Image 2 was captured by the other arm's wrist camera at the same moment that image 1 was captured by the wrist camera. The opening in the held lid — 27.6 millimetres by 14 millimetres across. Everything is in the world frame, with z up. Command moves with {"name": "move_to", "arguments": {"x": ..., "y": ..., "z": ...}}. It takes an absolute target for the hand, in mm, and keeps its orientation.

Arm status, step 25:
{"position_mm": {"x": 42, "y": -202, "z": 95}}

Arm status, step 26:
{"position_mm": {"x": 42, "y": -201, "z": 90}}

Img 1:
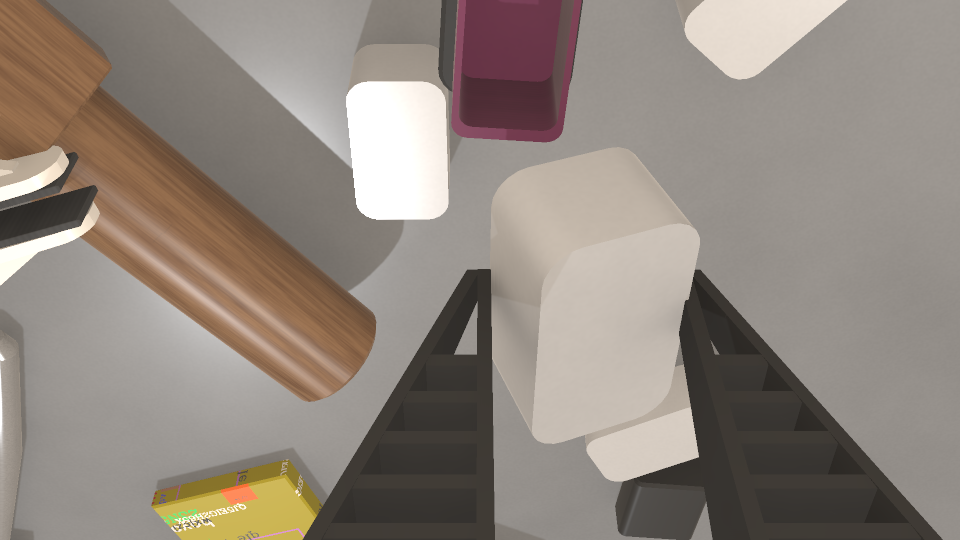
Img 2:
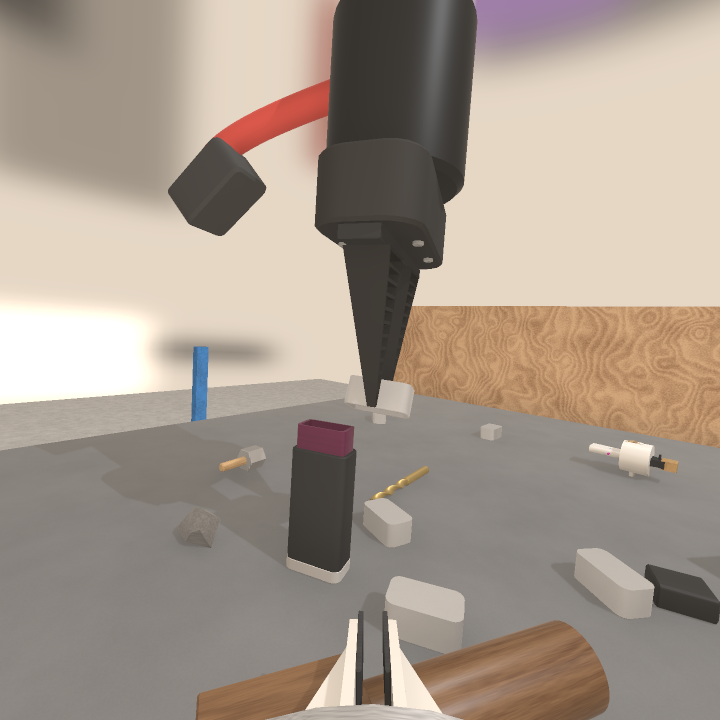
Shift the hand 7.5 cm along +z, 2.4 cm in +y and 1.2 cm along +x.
{"name": "move_to", "arguments": {"x": 54, "y": -177, "z": 165}}
